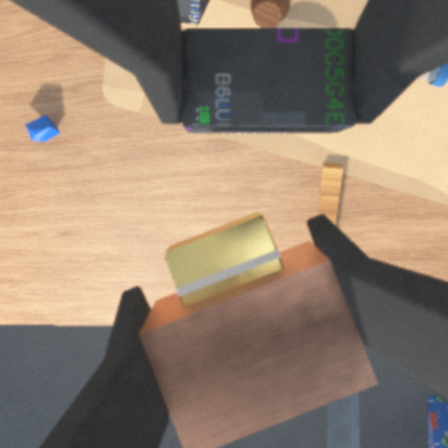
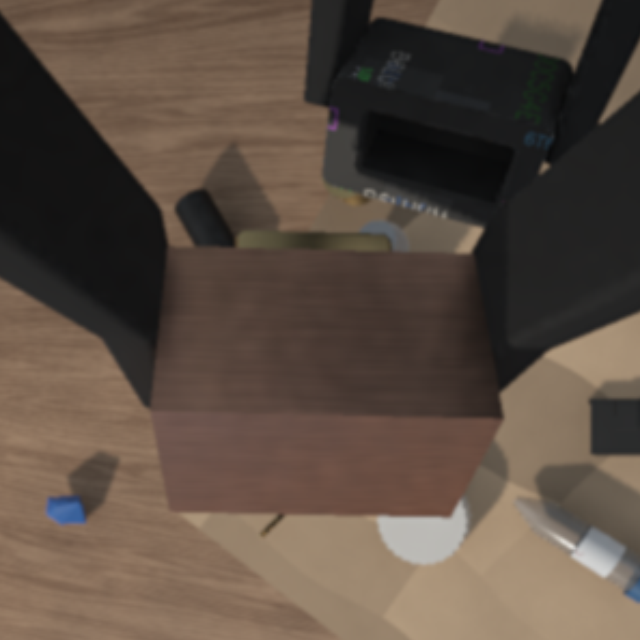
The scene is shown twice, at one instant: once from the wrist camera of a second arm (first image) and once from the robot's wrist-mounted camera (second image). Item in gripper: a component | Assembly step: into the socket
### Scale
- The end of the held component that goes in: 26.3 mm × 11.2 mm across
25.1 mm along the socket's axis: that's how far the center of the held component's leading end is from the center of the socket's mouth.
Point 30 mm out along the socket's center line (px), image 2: x=384, y=267
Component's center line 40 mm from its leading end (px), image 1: x=271, y=380
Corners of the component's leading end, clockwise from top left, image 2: x=240, y=230, x=387, y=233, x=377, y=278, x=240, y=275
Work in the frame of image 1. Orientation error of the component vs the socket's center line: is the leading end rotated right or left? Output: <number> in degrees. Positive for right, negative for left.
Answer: -21
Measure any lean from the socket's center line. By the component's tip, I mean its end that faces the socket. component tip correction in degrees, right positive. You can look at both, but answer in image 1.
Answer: 21
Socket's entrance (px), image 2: x=432, y=160
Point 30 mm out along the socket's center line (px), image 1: x=270, y=254
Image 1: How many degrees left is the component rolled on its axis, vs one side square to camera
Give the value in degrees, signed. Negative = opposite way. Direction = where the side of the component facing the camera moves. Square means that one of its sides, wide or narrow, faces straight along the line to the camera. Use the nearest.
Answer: 4
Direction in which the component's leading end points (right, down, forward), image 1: [-0.36, -0.93, 0.01]
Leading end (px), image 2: x=311, y=255
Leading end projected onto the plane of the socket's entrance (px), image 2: x=355, y=171
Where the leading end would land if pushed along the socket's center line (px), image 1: x=213, y=131
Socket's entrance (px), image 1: x=270, y=129
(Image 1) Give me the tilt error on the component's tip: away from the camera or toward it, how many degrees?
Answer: Toward the camera, 2°
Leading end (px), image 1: x=213, y=231
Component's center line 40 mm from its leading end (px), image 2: x=317, y=450
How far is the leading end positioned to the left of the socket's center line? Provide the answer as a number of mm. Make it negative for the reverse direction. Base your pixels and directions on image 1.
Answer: 14
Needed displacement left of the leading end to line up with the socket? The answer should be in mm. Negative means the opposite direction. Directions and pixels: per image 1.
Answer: -14
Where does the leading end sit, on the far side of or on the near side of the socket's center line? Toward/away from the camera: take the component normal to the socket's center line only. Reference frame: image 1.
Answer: Far side
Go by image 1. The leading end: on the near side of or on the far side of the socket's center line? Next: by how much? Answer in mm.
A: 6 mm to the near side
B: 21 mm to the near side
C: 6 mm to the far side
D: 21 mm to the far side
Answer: C
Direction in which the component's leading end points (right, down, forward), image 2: [0.01, -0.86, 0.51]
